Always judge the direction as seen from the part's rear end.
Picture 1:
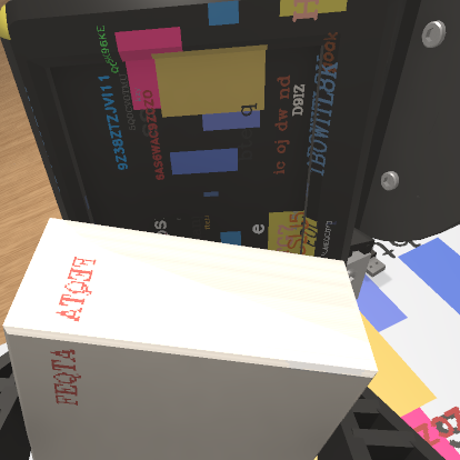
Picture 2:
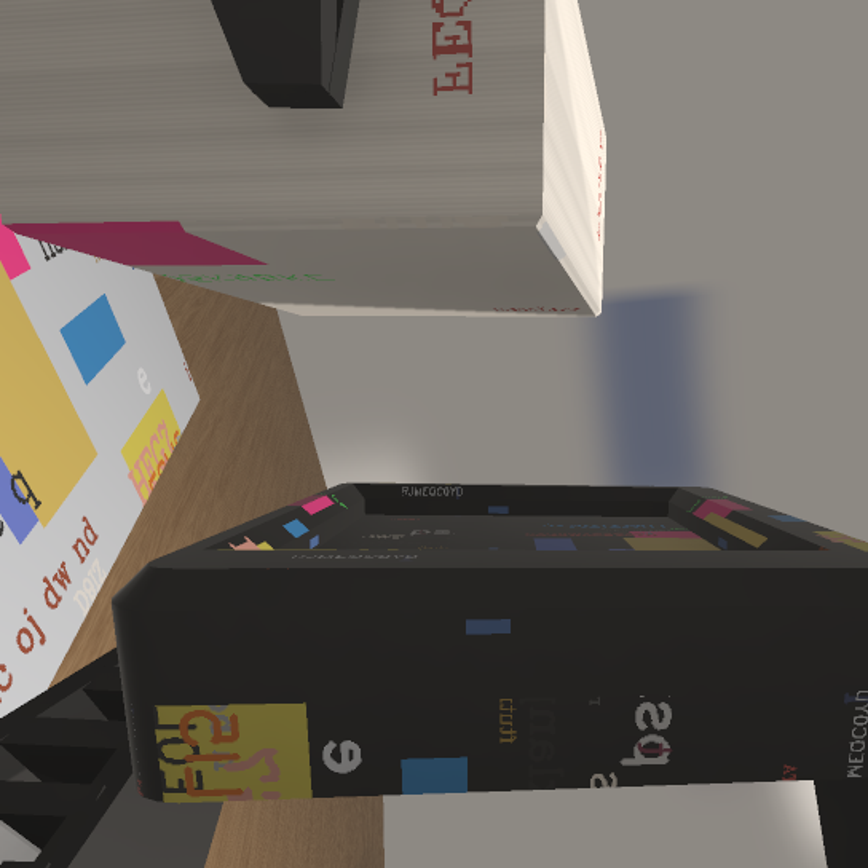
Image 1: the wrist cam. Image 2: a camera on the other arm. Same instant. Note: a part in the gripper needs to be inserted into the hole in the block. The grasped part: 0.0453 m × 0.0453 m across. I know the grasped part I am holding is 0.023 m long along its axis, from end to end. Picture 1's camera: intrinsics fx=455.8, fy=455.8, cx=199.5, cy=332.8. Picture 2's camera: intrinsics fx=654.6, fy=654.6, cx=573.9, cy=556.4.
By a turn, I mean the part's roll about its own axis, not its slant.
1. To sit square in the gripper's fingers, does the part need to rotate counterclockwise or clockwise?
Counterclockwise
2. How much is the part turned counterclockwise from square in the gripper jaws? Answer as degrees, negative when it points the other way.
-5
